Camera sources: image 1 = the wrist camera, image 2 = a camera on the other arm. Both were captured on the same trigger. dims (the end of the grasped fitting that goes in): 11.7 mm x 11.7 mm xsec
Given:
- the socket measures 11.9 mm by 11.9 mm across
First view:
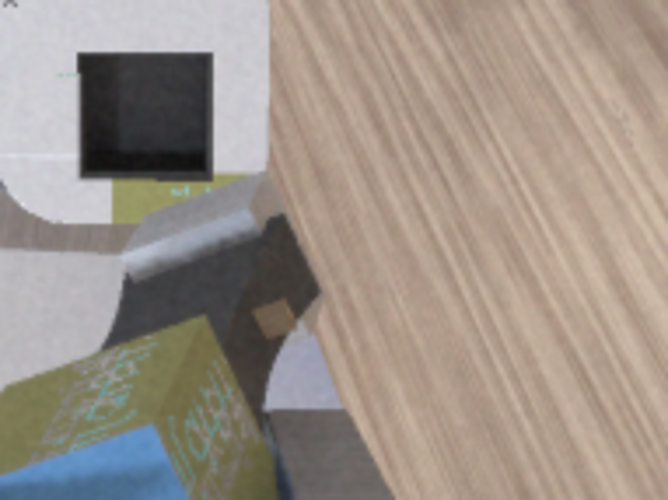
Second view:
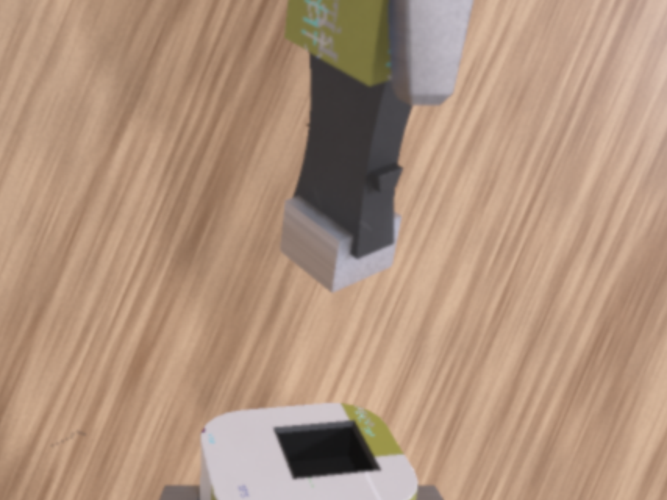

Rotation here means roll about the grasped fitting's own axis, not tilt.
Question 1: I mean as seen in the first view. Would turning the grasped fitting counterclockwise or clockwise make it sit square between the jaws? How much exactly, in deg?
26° clockwise
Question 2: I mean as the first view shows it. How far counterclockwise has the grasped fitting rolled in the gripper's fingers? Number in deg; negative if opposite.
26
